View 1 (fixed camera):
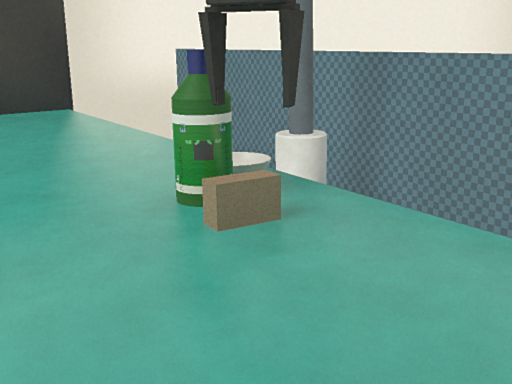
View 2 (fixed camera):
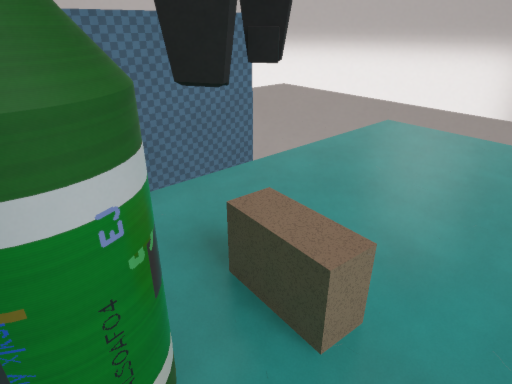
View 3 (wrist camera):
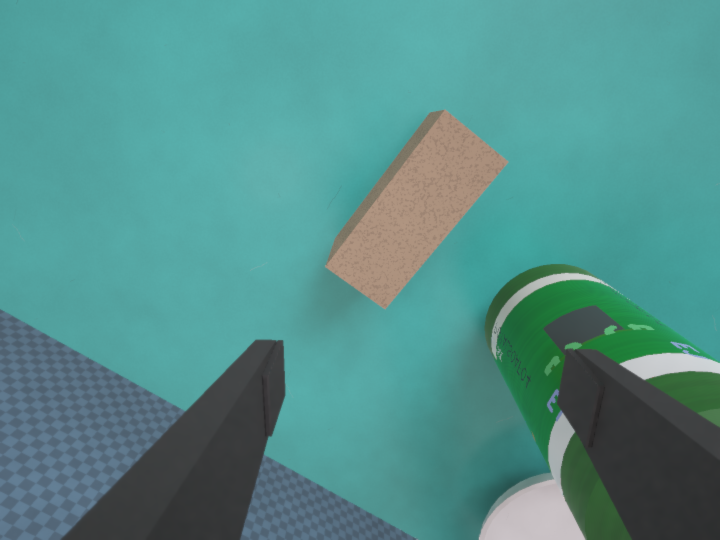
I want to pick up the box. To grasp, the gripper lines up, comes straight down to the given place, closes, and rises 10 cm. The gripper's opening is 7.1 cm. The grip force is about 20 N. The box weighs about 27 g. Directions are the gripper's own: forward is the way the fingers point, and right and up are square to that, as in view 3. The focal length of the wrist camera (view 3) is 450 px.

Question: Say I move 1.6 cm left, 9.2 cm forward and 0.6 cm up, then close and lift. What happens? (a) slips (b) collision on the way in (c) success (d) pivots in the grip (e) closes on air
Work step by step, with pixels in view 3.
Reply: Open fingertips: [286, 248] and [445, 252]
Their height above the table: 2.4 cm
Way in: clear.
The fingers overlap it by 2.3 cm from their tips.
Width at the pads: 4.3 cm
Once gripped, the pads press on it about 10° from head-on.
Weight: about 27 g
Center of mass: [408, 205], 2.5 cm horizontally from the middle of where it's gripped
The pads can hold that.
Answer: c

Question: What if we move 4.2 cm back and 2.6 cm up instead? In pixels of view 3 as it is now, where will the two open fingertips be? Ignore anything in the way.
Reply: [227, 357] and [697, 372]

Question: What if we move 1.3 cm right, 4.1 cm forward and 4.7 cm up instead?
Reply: [346, 170] and [575, 174]

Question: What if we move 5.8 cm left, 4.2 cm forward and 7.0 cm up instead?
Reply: [112, 87] and [346, 91]

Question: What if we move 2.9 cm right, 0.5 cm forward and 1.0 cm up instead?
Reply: [395, 325] and [670, 333]

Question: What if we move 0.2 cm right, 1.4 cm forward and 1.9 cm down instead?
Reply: [303, 400] and [541, 407]

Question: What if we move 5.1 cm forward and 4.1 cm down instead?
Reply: [313, 391] and [493, 397]

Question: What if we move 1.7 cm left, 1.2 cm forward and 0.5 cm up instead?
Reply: [231, 328] and [483, 336]

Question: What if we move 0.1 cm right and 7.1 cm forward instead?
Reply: [320, 278] and [495, 282]
